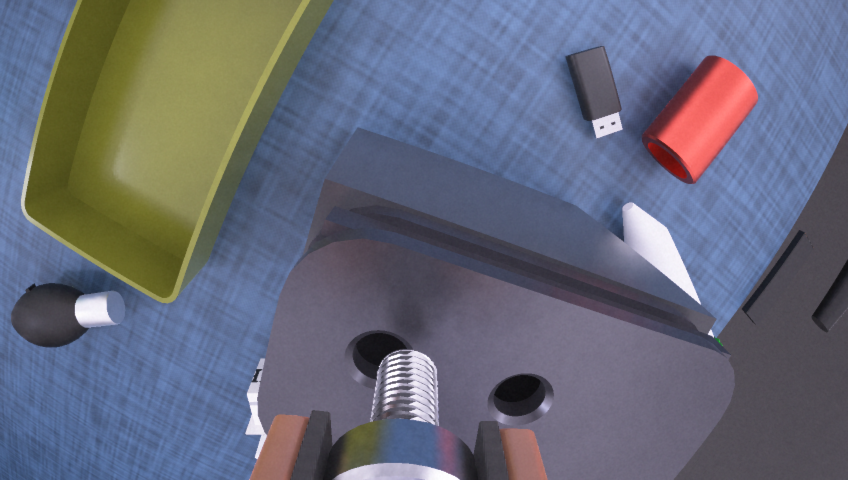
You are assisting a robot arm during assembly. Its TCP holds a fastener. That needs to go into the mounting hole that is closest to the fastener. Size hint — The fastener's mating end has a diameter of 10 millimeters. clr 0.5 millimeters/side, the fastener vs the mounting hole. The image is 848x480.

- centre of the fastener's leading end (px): (407, 372)
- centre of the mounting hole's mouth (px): (380, 361)
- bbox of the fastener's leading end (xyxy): [379, 348, 435, 394]
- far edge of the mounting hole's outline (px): (378, 384)
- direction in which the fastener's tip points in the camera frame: [0.00, -0.32, 0.95]
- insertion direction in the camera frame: [0.00, -0.32, 0.95]
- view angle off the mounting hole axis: 34°
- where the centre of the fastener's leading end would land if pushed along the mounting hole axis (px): (408, 346)
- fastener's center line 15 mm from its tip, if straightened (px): (403, 431)

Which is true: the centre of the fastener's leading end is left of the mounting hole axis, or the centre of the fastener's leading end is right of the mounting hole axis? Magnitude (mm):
5.0 mm right

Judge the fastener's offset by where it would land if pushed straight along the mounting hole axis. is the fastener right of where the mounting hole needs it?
yes

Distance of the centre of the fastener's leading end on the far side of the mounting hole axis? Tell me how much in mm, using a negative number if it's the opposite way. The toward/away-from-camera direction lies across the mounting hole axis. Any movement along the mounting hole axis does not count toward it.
-4.2

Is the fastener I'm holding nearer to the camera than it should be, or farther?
It's nearer than it should be.

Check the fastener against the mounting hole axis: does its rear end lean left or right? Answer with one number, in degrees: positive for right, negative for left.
0
